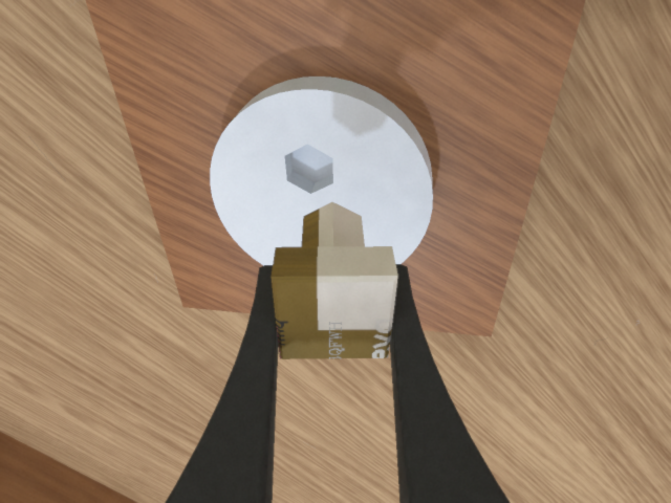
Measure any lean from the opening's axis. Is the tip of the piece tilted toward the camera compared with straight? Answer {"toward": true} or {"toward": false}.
{"toward": false}

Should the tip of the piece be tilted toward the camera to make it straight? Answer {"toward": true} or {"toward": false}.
{"toward": true}

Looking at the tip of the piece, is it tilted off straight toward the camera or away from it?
Away

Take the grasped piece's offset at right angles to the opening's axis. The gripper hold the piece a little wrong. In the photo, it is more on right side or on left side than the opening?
Right side

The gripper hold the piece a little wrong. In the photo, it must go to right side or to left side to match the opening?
Left side

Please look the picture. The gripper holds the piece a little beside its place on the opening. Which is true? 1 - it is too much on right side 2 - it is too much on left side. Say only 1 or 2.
1

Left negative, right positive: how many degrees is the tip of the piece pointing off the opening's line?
-9°

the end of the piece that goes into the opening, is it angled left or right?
left

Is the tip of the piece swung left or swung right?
It's swung left.
